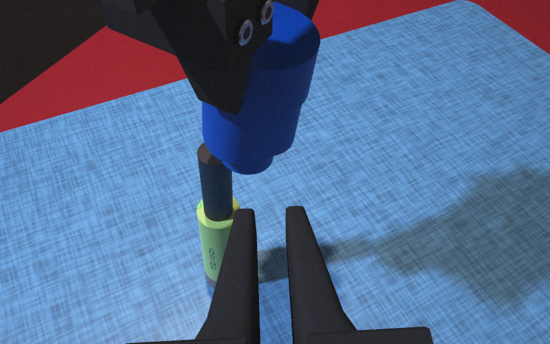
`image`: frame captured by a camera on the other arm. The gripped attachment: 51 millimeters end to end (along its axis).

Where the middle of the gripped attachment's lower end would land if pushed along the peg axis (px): [246, 161]
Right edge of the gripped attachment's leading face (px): [273, 154]
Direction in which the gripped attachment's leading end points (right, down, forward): [-0.12, 0.64, 0.76]
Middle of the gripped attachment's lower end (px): [246, 154]
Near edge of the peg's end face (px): [214, 165]
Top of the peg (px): [214, 152]
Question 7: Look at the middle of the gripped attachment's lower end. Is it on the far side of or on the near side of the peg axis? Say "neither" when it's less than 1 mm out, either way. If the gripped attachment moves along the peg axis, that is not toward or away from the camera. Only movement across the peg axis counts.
Near side
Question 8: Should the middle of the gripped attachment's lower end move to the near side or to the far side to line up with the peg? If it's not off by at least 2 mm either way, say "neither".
Far side
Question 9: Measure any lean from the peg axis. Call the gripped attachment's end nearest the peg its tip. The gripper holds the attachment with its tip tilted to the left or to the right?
The tip is tilted to the left.
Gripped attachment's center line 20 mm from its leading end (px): [251, 113]
